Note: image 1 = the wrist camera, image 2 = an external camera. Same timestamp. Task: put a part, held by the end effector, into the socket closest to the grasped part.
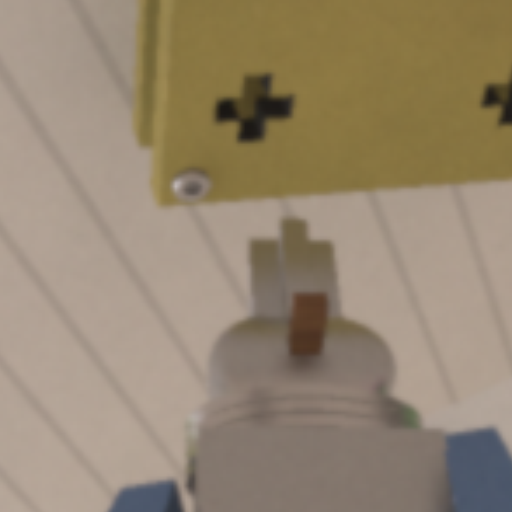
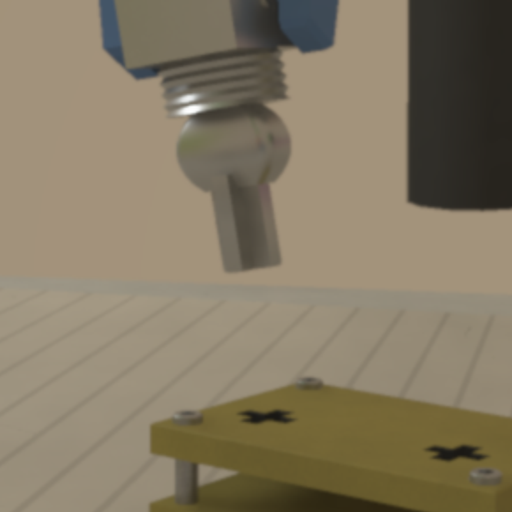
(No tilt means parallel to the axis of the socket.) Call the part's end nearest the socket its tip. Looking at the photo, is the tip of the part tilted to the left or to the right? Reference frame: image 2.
To the right.
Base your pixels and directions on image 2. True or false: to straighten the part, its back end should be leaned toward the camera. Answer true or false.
true
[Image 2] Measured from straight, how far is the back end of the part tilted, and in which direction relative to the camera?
6.1°, away from the camera
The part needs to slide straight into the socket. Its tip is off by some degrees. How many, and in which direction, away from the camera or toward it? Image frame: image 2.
6.1 degrees, toward the camera.
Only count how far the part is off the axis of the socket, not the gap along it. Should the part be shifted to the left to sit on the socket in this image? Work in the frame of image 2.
No
